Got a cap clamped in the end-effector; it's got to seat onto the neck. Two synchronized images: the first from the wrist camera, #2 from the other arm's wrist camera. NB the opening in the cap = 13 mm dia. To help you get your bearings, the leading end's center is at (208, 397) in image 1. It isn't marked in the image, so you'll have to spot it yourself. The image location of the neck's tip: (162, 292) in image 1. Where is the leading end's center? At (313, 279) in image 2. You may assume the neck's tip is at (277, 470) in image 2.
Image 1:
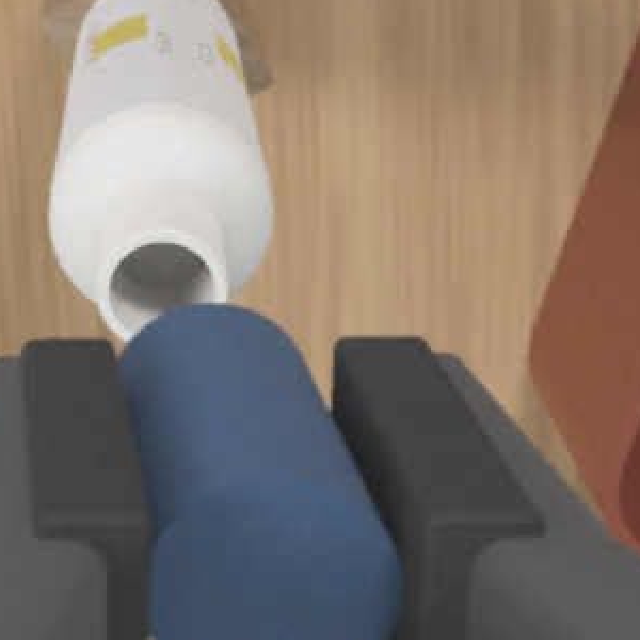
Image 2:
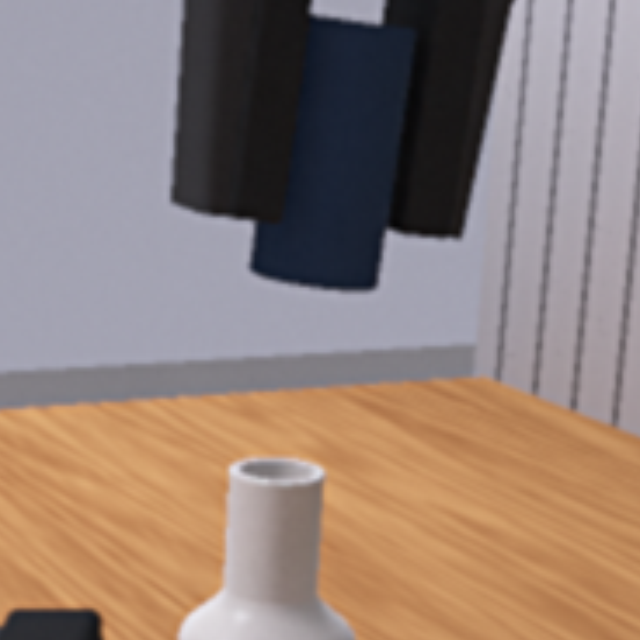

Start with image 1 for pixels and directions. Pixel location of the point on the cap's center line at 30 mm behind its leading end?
(269, 585)

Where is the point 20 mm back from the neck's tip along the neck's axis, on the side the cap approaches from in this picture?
(164, 376)

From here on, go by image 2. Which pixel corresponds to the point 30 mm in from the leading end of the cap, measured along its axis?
(348, 29)

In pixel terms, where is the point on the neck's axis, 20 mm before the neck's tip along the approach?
(286, 311)

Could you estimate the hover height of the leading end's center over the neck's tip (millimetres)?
23.8 mm

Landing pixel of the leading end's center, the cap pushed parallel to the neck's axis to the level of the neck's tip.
(302, 468)

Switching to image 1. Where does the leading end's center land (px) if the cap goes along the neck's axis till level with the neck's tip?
(199, 294)

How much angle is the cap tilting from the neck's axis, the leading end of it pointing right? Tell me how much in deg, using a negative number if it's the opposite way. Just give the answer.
-5

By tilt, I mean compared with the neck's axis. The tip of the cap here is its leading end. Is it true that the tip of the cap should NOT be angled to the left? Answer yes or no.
yes

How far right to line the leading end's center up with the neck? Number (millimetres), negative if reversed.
-3.3

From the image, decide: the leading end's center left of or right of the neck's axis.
Right
